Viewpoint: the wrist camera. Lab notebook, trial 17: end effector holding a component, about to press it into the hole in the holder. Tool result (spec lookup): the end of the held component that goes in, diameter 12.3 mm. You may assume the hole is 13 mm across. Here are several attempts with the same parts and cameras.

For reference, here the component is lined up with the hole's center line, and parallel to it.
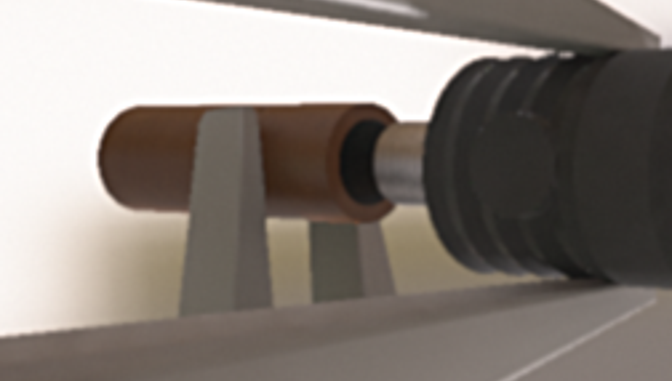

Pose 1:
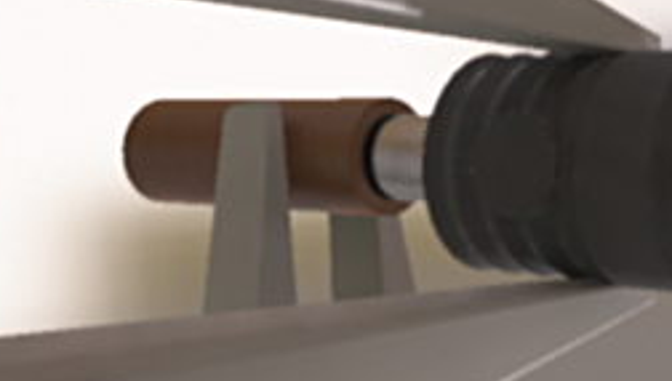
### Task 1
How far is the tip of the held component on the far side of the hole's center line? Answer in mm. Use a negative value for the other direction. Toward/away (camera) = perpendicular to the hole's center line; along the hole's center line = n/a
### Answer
-4.8
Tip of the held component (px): (402, 157)
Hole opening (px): (391, 156)
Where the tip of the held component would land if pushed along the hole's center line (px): (368, 156)

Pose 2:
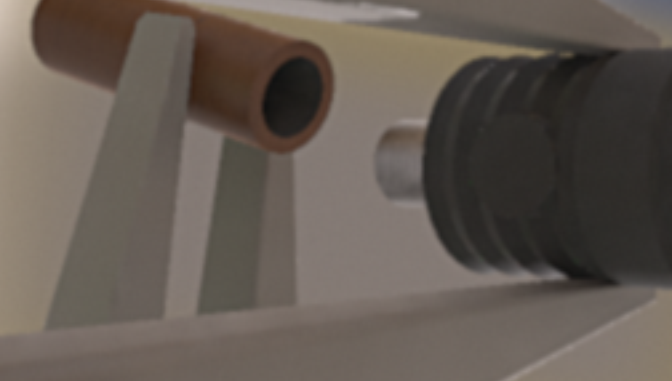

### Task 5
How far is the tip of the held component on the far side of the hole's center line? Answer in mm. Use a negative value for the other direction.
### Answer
-0.6
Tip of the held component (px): (402, 162)
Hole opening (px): (293, 97)
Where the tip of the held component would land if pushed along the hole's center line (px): (282, 121)

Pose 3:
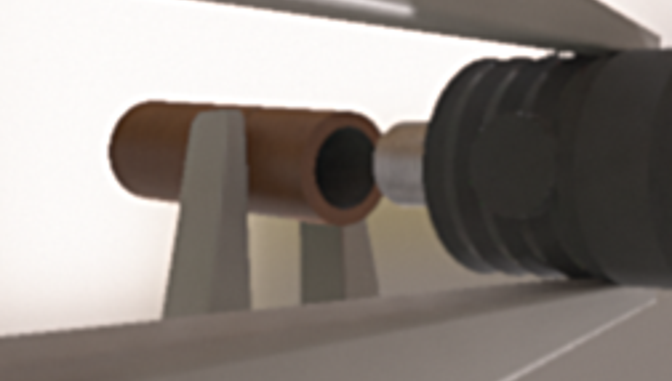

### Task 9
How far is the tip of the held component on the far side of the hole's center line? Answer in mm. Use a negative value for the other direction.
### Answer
-3.8
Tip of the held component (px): (402, 162)
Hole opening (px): (347, 167)
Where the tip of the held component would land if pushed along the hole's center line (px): (328, 156)

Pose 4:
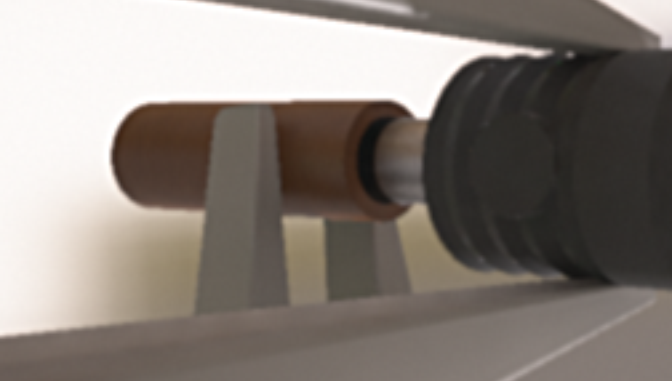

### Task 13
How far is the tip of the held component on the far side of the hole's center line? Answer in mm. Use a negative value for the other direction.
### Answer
0.1
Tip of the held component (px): (402, 160)
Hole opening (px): (387, 160)
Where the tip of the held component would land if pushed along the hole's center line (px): (387, 160)

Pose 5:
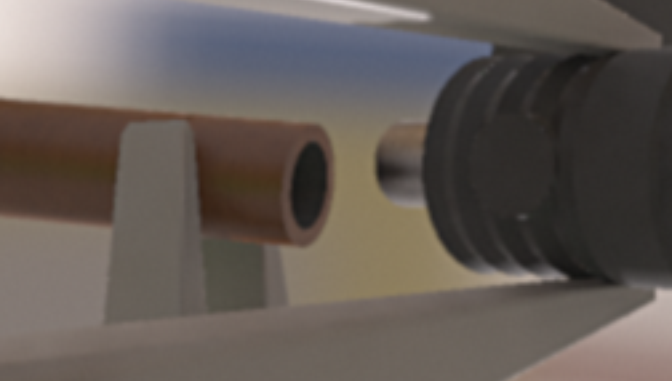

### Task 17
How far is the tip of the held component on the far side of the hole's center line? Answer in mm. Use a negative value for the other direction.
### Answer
2.3
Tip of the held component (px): (402, 162)
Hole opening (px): (309, 185)
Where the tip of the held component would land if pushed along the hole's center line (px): (319, 155)

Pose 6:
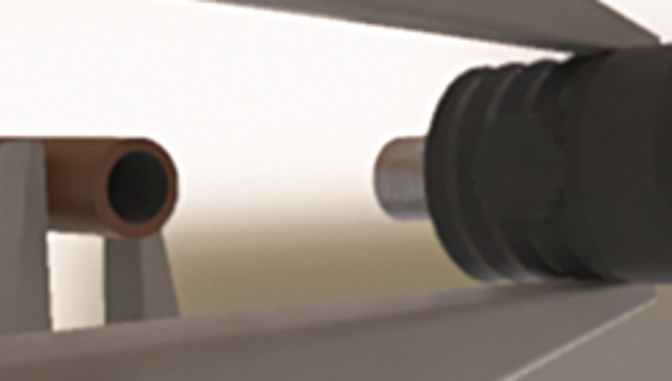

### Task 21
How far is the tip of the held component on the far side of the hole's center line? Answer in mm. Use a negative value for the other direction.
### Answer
-6.1
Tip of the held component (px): (399, 178)
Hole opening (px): (138, 187)
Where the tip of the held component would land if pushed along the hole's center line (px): (108, 170)

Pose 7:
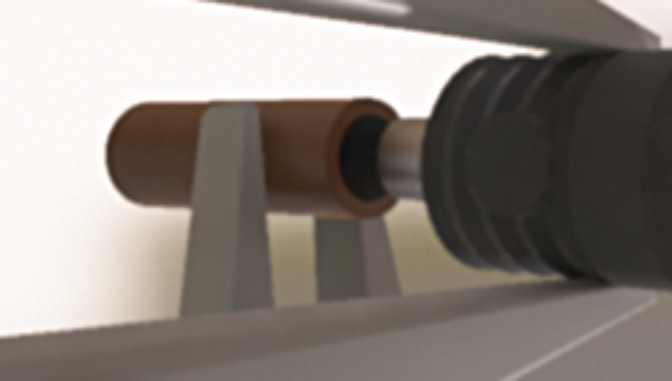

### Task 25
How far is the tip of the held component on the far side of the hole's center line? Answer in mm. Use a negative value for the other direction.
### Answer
1.7
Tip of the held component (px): (405, 158)
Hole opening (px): (370, 157)
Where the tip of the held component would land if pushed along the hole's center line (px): (378, 157)
